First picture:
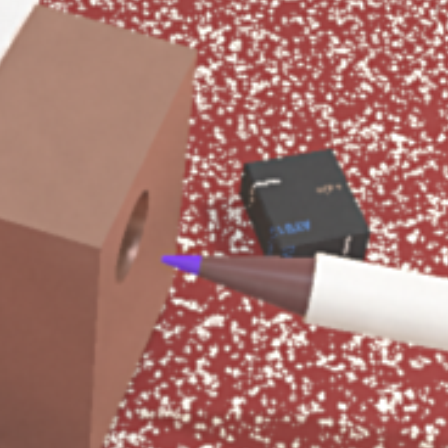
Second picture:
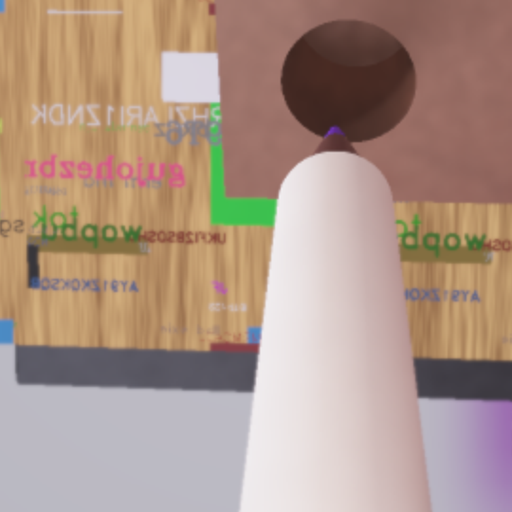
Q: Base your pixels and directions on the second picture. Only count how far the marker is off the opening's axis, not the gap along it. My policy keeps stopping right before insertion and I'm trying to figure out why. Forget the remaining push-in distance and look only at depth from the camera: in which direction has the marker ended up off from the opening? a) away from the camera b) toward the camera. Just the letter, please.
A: a
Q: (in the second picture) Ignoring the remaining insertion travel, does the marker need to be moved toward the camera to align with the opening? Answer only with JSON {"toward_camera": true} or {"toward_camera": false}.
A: {"toward_camera": true}
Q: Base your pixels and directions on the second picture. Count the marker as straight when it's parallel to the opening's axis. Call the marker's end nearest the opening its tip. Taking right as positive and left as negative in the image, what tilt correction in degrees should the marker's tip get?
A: 2°
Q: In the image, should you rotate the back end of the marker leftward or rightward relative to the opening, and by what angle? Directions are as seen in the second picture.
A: Leftward, 2°
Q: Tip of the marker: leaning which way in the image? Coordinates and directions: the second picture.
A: Left
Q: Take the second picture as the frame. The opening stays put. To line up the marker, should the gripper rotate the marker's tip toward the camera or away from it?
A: Rotate the tip 10° toward the camera.
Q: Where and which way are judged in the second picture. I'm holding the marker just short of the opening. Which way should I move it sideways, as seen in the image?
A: Right.
